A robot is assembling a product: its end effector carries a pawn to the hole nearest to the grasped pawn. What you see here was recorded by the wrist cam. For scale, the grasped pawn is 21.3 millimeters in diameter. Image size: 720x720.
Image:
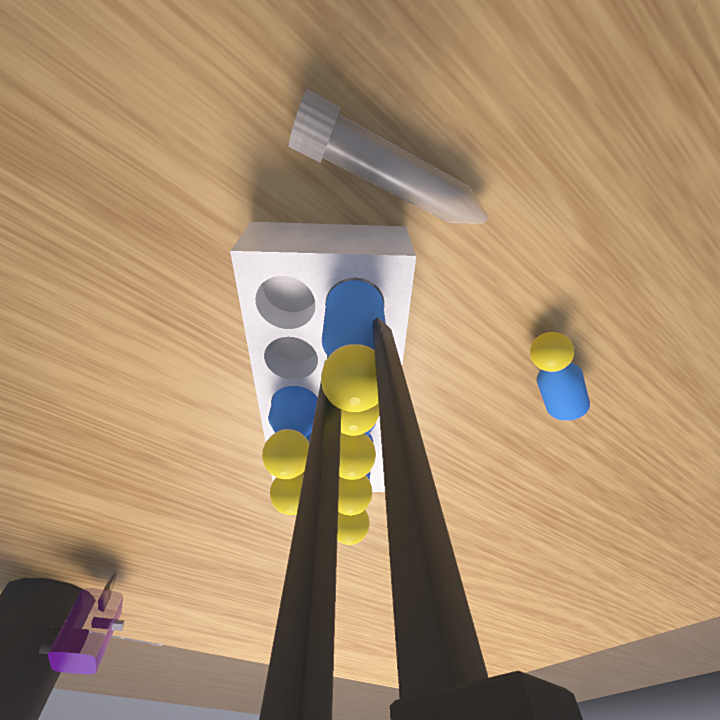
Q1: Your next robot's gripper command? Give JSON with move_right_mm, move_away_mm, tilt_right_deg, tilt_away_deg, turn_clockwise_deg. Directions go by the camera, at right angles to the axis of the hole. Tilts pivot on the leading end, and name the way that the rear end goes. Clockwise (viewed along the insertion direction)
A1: {"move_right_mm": 0.2, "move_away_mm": 0.2, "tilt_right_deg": 0, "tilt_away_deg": 0, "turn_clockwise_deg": 0}
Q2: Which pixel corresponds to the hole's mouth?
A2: [354, 305]
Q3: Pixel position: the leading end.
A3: [354, 306]
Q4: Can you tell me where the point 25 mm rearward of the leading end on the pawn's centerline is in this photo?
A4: [354, 345]
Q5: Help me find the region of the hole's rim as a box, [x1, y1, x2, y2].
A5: [325, 277, 384, 330]
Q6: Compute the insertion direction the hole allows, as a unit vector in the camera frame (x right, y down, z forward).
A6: [-0.02, -0.61, 0.79]
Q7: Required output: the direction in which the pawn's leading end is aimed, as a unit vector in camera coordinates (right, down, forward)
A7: [-0.02, -0.61, 0.79]
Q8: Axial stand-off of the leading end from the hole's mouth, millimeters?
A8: 1.1 mm
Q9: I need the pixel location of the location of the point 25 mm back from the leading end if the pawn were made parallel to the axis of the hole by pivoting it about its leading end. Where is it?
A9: [354, 345]
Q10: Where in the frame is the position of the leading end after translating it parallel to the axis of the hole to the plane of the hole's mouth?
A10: [354, 304]
